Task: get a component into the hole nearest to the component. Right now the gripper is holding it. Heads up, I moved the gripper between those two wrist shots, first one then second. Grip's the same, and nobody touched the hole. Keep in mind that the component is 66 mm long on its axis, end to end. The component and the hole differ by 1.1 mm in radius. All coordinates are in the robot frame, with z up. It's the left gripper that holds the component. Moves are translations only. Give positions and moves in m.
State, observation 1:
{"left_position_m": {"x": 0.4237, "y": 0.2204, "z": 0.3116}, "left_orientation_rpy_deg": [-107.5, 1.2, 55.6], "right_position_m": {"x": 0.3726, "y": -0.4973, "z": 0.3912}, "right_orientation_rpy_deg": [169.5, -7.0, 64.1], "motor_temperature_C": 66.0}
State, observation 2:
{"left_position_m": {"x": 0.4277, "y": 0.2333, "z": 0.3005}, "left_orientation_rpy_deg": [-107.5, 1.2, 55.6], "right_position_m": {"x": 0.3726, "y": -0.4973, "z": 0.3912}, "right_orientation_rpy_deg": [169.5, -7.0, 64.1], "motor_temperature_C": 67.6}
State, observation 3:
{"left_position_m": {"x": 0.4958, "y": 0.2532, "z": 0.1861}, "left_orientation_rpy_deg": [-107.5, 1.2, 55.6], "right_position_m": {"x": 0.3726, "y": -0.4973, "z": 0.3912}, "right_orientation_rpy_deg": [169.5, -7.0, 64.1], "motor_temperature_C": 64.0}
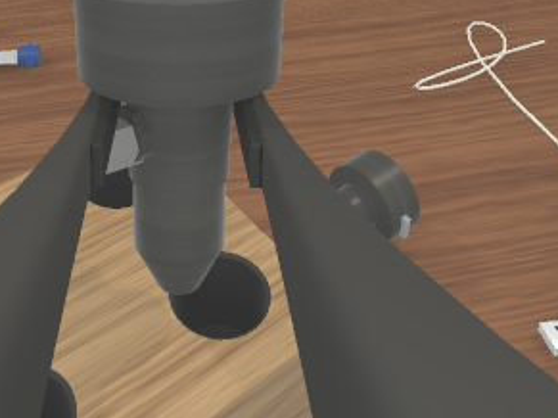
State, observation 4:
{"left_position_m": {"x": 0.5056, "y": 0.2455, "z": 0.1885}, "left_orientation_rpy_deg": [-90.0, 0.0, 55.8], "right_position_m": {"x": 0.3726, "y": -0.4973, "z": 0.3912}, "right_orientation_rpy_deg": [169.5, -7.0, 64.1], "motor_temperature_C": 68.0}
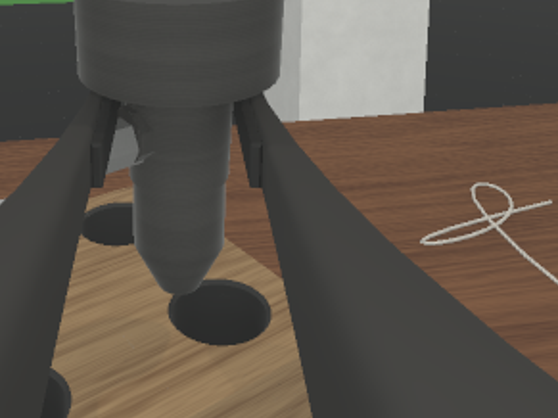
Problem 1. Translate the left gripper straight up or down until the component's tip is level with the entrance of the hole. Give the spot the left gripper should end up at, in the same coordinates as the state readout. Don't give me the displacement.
{"x": 0.5056, "y": 0.2455, "z": 0.1782}
